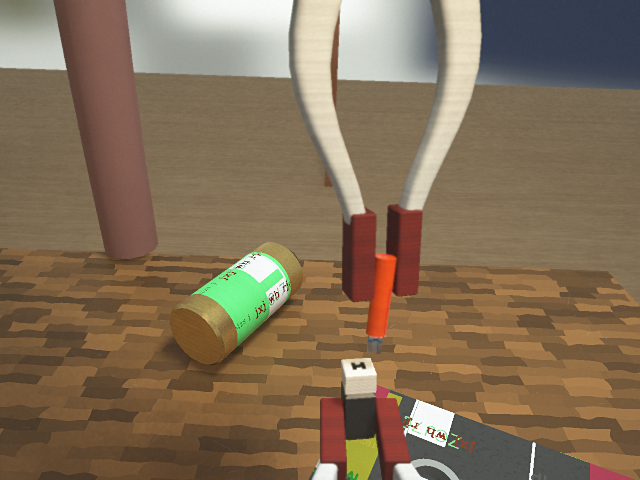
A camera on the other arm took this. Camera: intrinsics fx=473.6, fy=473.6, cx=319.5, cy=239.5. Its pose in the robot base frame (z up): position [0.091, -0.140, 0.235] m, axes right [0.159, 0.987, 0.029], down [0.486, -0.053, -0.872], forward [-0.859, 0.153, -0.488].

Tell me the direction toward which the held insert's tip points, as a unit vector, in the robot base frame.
[0.21, -0.09, -0.97]
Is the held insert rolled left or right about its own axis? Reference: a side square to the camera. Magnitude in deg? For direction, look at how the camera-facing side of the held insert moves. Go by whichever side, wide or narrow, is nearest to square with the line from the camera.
Hard to tell from this view: probably between 3 degrees left and 30 degrees right. A closer look or another angle would help.
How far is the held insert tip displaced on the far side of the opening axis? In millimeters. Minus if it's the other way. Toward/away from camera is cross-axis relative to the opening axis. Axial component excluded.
-0.2
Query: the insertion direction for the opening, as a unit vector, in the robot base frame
[0.21, 0.00, -0.98]
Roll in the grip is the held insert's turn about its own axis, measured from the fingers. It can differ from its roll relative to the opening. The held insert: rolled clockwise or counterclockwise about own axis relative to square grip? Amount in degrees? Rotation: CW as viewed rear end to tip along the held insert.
Unclear from this view: probably between 26 degrees clockwise and 7 degrees counterclockwise. I'd look again from closer, or from another side.
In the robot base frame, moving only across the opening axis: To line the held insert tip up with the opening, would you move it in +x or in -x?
-x
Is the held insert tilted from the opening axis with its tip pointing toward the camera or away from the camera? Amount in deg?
Toward, 1 degree
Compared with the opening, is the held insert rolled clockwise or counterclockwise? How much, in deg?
Hard to tell from this view: somewhere between 29 degrees clockwise and 4 degrees counterclockwise. I'd look again from closer, or from another side.
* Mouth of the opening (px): (358, 366)
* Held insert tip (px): (373, 350)
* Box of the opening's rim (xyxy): [350, 362, 366, 370]
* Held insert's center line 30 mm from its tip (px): (385, 261)
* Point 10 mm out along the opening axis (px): (359, 338)
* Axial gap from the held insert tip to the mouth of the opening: 6.1 mm
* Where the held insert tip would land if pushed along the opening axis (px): (373, 367)
